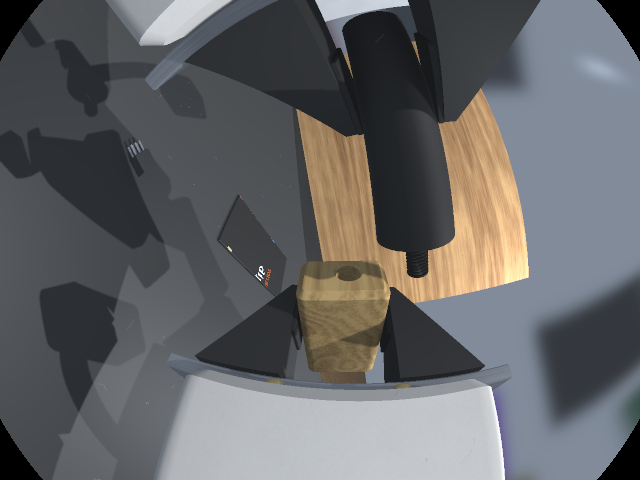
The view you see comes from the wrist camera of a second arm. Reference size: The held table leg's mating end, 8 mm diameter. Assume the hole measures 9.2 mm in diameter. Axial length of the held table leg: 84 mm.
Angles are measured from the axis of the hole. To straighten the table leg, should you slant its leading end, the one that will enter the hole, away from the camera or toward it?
away

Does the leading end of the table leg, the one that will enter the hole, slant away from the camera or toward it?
toward

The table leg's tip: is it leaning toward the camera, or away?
toward

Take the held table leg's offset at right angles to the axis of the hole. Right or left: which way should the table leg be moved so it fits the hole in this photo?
left

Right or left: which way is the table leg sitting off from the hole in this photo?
right

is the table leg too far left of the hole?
no

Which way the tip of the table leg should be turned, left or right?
It should be turned to the left.
